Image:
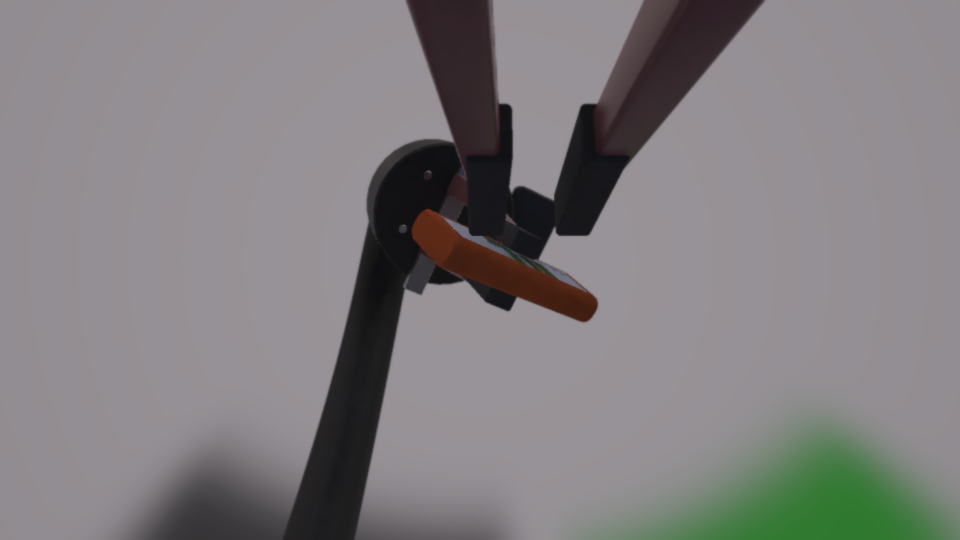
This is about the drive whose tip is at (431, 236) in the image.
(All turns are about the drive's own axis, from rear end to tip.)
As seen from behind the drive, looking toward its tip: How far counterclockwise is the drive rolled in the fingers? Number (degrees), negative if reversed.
7.8

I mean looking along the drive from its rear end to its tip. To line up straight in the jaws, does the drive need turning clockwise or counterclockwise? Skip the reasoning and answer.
clockwise
